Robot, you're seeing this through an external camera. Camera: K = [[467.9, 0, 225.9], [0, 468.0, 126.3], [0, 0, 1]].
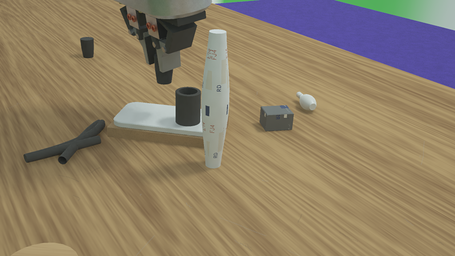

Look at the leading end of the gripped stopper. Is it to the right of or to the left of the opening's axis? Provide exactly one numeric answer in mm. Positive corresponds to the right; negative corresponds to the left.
-20.0
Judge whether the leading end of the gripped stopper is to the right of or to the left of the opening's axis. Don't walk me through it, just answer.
Left
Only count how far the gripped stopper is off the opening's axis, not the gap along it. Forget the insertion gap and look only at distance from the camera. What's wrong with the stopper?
Too far from the camera.
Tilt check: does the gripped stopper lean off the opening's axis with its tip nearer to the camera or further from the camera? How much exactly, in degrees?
0.0°
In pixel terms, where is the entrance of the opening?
(188, 91)
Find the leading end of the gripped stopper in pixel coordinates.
(164, 82)
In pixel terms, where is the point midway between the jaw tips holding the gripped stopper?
(163, 64)
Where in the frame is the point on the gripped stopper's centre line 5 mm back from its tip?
(164, 76)
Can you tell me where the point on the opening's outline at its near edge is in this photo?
(188, 94)
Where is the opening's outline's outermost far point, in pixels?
(188, 87)
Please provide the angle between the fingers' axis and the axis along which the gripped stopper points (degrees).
8.9
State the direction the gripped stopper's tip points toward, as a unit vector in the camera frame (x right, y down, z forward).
[-0.04, 0.90, 0.43]
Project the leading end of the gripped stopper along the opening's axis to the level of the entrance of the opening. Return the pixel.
(164, 84)
